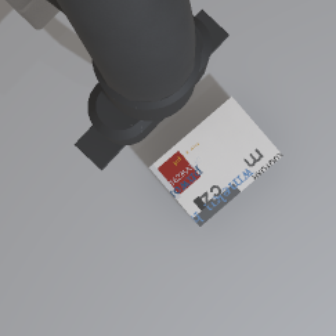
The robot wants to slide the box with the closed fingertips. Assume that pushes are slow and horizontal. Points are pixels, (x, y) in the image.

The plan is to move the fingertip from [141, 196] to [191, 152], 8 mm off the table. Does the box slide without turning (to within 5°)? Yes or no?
No
